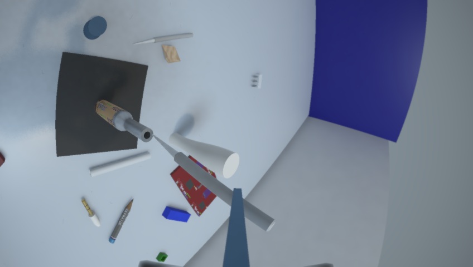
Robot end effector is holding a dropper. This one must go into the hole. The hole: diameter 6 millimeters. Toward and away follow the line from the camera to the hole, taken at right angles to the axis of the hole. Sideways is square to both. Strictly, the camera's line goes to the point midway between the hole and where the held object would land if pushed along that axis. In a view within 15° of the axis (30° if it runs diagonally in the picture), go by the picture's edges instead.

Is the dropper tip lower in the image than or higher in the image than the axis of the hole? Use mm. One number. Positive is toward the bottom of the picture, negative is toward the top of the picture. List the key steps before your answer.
Tip at [152, 134], hole at [147, 135]
Gap along the axis ≈ 1.8 mm
Pushed straight in, it lands at [151, 133]
Its miss has a component of 3.4 px toward the top of the picture
Scale that way ≈ 1.3 px/mm
Offset = 3.4 / 1.3 = 2.6 mm
So: -2.6
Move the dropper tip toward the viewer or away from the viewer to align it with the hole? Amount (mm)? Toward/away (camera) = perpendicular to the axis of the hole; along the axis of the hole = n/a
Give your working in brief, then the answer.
Tip at [152, 134], hole at [147, 135]
Gap along the axis ≈ 1.8 mm
Pushed straight in, it lands at [151, 133]
Its miss has a component of 2.7 px away from the viewer
Scale that way ≈ 1.04 px/mm
Offset = 2.7 / 1.04 = 2.6 mm
So: 2.6 mm toward
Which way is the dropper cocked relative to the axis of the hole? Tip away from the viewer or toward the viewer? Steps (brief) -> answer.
Tip at [152, 134]
50 mm back along its center line: [195, 170]
If it were straight, that would be at [196, 157]
The difference has a component of 5.0 px away from the viewer
At about 1.03 px/mm, that's 5.0 / 1.03 = 4.9 mm
Its rear end leans asin(4.9 / 50) = 6° that way, so its tip points toward the viewer
So: Toward
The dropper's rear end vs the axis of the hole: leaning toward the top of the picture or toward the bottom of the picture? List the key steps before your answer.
Tip at [152, 134]
50 mm back along its center line: [195, 170]
If it were straight, that would be at [196, 157]
The difference has a component of 12.1 px toward the bottom of the picture
At about 1.64 px/mm, that's 12.1 / 1.64 = 7.4 mm
Its rear end leans asin(7.4 / 50) = 9° that way, so its tip points toward the top of the picture
So: Down
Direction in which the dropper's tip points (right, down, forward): [-0.77, -0.44, 0.46]
